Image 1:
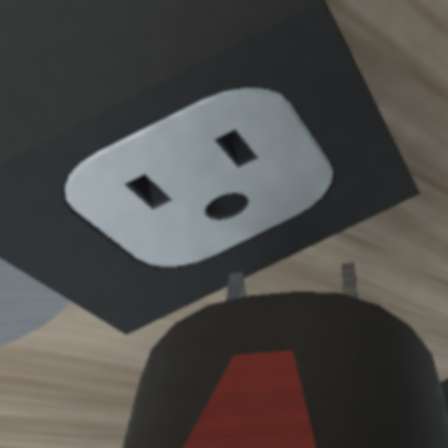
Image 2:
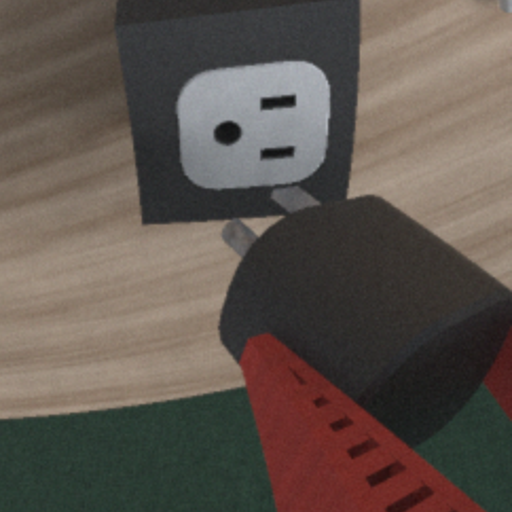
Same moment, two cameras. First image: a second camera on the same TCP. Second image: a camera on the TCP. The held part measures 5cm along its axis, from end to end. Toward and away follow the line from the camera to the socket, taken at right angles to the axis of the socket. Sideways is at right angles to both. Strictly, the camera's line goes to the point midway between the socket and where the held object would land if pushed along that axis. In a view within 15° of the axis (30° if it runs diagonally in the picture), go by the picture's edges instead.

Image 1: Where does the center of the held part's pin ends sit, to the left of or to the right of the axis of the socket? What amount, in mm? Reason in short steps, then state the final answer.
Tip at [300, 324], socket at [209, 188]
Gap along the axis ≈ 21.8 mm
Pushed straight in, it lands at [250, 176]
Its miss has a component of 43.3 px to the right
Scale that way ≈ 7.57 px/mm
Offset = 43.3 / 7.57 = 5.7 mm
Answer: right, 5.7 mm

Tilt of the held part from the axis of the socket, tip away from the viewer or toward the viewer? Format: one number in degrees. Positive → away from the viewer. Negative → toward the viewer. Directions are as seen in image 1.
28

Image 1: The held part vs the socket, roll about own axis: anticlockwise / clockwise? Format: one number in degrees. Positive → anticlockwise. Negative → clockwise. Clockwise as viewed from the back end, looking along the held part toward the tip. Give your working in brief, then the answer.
Across its tip, its midline runs from [240, 330] to [361, 319]
Matched to the socket, that would run from [245, 344] to [356, 304]
So it's rolled about 17° clockwise
Answer: -17

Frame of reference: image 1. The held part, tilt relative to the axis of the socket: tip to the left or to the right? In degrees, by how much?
right, 14°
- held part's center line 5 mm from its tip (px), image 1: [300, 355]
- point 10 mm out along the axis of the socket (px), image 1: [227, 252]
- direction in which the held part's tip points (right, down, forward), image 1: [0.01, -0.37, 0.93]
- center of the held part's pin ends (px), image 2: [255, 224]
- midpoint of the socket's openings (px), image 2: [254, 130]
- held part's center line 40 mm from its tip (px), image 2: [393, 353]
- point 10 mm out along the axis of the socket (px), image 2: [259, 161]
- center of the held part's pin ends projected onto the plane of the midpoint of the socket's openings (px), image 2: [246, 152]
